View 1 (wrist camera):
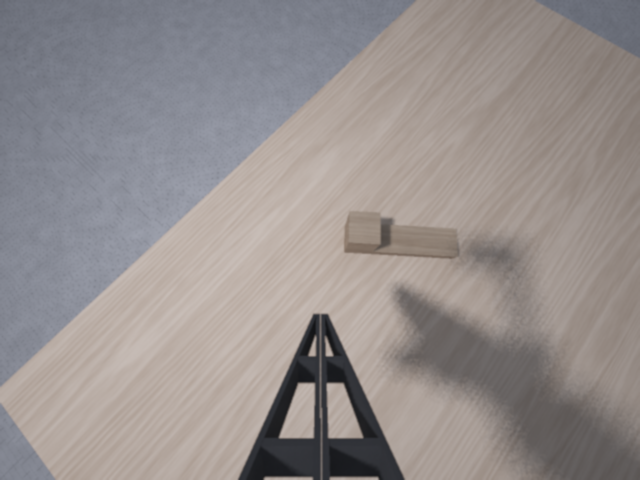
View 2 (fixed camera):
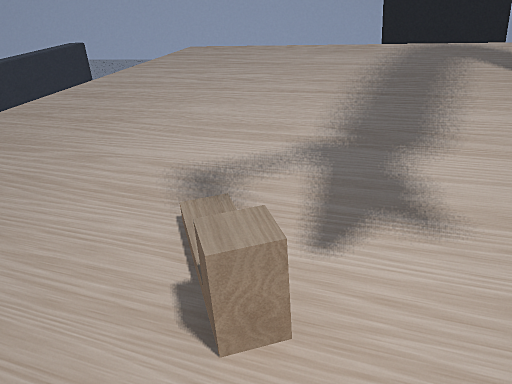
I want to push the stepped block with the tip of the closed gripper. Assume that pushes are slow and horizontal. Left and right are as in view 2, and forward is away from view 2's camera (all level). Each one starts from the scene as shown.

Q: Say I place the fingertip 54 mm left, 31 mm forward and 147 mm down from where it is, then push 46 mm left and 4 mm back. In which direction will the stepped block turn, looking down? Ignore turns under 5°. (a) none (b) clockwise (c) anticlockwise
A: b

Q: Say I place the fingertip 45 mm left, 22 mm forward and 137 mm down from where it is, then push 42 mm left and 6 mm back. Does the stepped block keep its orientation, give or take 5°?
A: No

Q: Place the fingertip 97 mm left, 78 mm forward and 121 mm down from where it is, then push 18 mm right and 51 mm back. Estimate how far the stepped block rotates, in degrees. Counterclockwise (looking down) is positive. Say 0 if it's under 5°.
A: -9

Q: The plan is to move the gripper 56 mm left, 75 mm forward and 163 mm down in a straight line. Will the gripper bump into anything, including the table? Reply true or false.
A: true
